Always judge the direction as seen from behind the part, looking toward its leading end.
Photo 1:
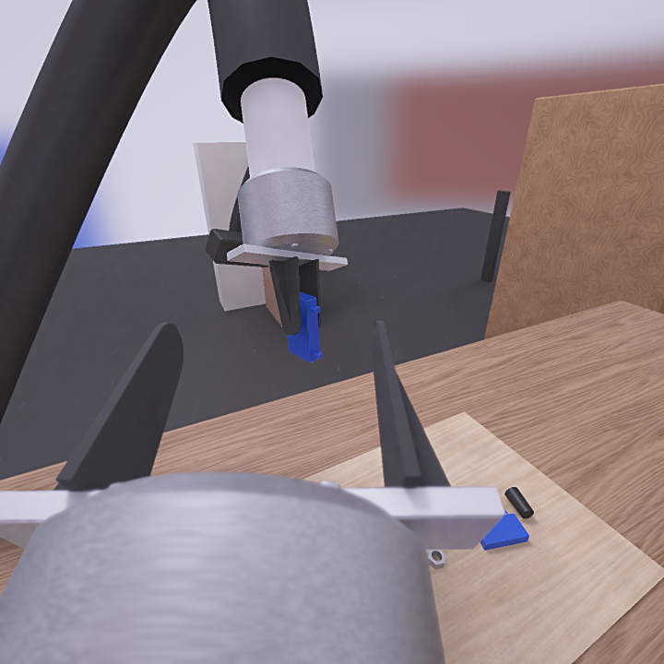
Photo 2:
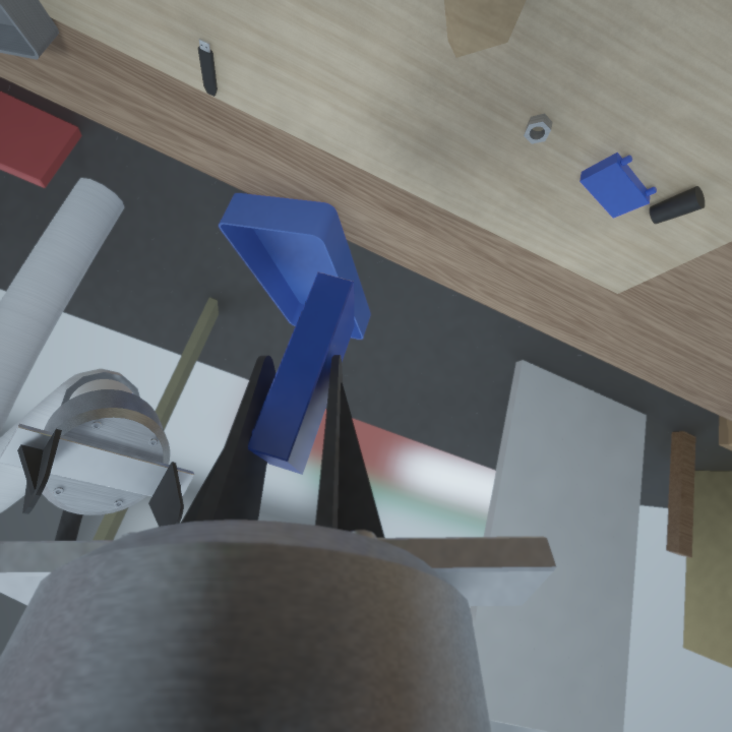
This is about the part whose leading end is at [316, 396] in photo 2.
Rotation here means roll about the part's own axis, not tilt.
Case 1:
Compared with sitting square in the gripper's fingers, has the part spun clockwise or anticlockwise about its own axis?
Clockwise
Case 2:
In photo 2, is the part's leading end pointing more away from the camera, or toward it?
Away
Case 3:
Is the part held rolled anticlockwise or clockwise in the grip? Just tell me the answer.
Clockwise
